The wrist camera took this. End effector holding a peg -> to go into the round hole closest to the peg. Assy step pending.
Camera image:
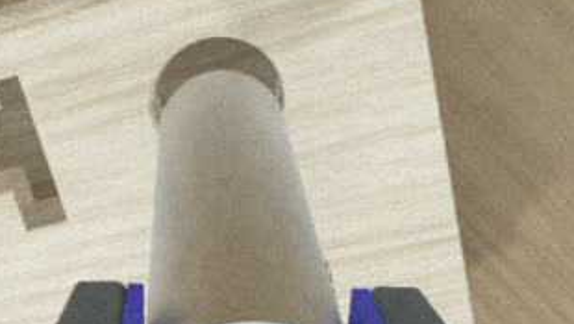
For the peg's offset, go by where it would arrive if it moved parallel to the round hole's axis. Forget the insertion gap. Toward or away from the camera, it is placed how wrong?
Too far away from the camera
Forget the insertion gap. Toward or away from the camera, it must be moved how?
Toward the camera
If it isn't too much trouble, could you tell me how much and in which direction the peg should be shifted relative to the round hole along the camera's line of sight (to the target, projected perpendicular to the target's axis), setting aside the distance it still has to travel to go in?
1.1 mm toward the camera
